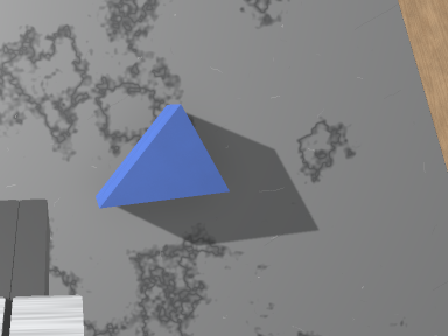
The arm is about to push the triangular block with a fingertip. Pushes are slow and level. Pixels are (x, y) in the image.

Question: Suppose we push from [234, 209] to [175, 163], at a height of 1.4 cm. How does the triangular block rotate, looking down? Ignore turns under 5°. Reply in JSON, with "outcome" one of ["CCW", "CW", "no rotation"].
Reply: {"outcome": "CCW"}
